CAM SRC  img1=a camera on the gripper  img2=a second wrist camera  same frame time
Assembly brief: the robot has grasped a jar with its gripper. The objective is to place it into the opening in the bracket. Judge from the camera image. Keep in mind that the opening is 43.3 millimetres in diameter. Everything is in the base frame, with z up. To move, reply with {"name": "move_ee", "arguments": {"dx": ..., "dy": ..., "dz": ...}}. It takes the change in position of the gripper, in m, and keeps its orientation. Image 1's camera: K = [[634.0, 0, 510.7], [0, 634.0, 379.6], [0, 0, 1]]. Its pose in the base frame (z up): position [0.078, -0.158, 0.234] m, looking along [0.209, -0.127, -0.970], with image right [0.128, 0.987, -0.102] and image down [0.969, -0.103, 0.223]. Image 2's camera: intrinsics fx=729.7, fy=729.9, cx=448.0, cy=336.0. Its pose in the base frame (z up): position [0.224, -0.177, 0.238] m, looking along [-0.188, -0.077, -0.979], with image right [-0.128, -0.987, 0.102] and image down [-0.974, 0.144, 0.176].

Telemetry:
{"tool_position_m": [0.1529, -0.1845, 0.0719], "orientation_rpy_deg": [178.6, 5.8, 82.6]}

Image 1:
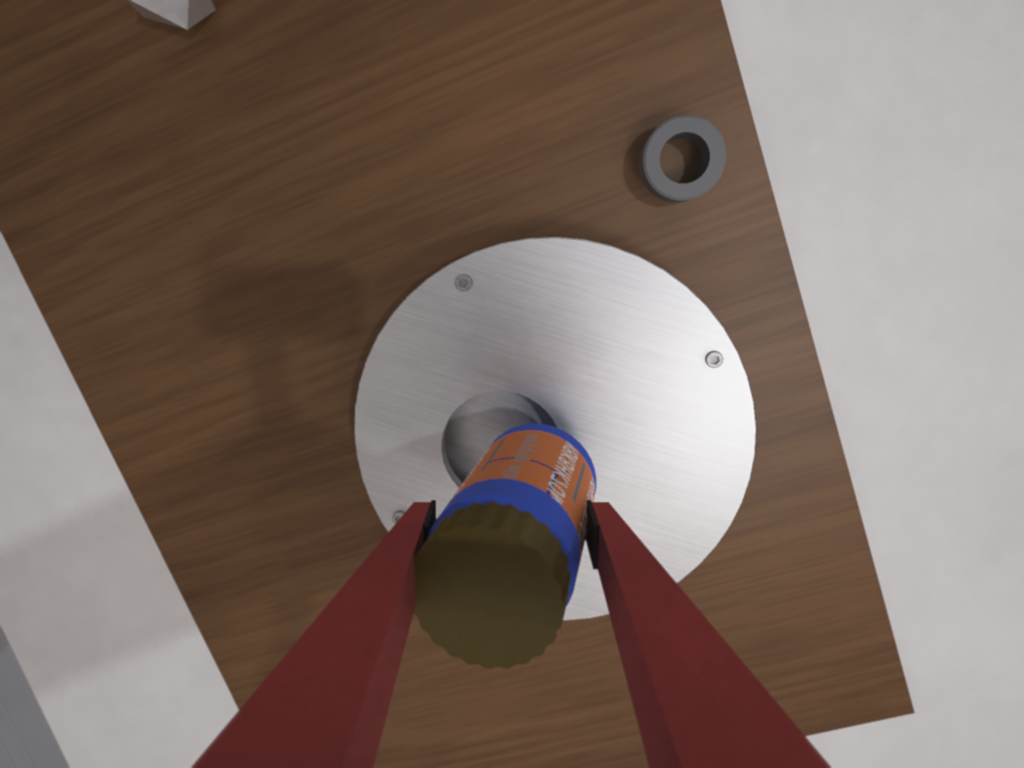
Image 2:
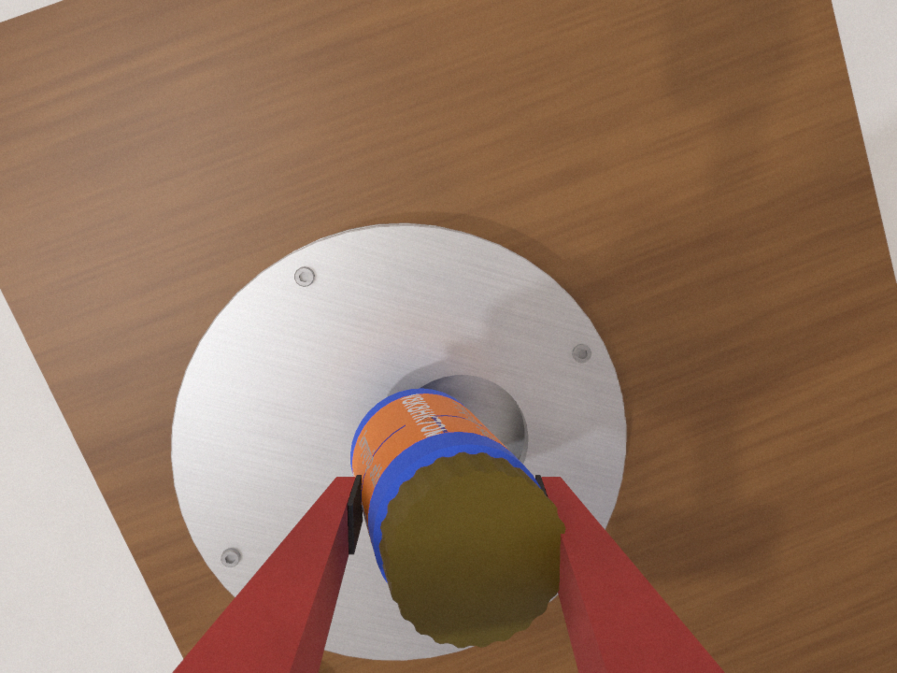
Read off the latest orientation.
[178.6, 5.8, 82.6]
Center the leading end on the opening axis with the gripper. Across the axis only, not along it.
{"name": "move_ee", "arguments": {"dx": -0.0049, "dy": -0.0139, "dz": 0.0000}}
